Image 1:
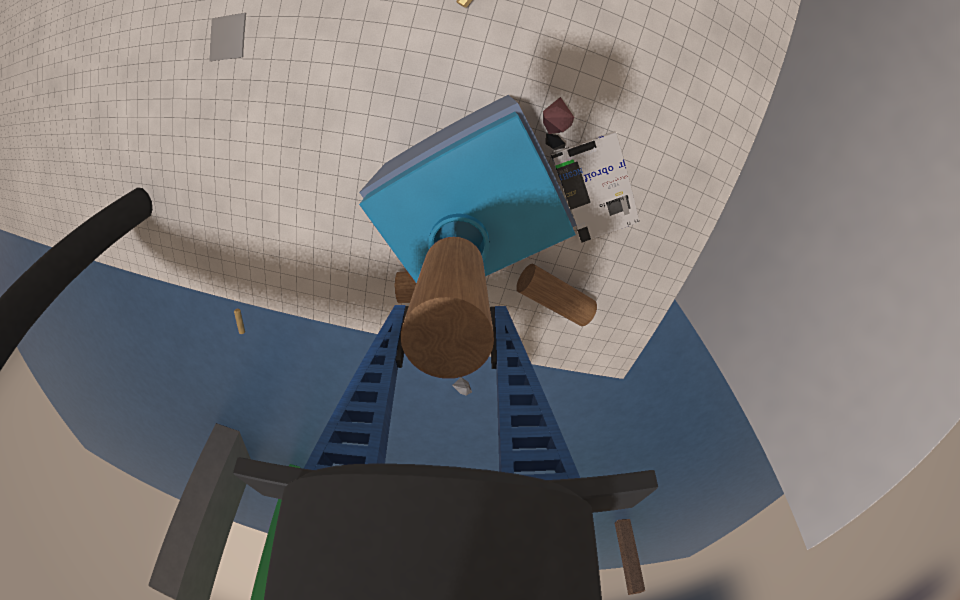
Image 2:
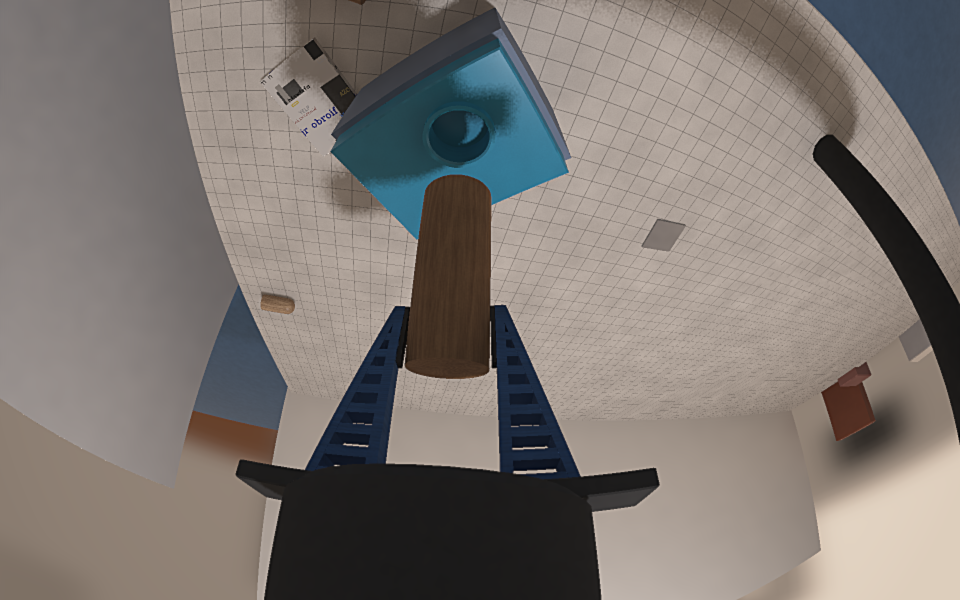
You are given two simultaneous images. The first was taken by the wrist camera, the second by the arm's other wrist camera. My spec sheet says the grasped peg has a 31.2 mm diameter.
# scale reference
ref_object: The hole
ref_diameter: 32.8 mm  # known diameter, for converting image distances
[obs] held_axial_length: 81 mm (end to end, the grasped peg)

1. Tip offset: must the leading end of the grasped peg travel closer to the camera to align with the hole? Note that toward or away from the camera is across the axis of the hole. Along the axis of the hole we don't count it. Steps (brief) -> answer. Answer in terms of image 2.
Image 2: tip at (457, 197), hole at (458, 138)
Image 1: tip at (453, 265), hole at (458, 245)
Let g be the gap along the axis, d the offset away from image 2's camera, and s the offset to the right in image 2
s ≈ 1.6 mm
In image 2 it looks 27.7 mm out along the axis: 0.48 g + 0.88 d - 0.01 s = 27.7
In image 1 it looks 10.8 mm out along the axis: 0.45 g - 0.89 d - 0.01 s = 10.8
Solving: g = 41.5 mm, d = 8.8 mm
Answer: yes
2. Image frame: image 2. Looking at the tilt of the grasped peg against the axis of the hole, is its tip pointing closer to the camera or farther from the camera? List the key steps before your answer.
Tip at (457, 197)
50 mm back along its center line: (451, 294)
If it were straight, that would be at (453, 279)
The difference has a component of 16.8 px farther from the camera
At about 1.63 px/mm, that's 16.8 / 1.63 = 10.3 mm
Its back end leans asin(10.3 / 50) = 12° that way, so its tip points closer to the camera
Answer: closer
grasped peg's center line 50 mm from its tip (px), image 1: (450, 303)
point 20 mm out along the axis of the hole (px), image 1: (457, 260)
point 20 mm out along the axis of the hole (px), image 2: (457, 157)
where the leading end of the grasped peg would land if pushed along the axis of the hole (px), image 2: (460, 152)
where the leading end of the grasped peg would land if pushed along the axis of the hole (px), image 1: (457, 232)
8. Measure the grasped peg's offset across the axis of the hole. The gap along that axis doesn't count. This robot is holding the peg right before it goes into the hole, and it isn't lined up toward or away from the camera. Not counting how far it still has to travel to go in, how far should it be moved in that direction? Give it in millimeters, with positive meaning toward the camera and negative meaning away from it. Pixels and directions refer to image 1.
-8.9 mm
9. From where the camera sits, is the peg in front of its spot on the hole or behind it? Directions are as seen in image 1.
in front
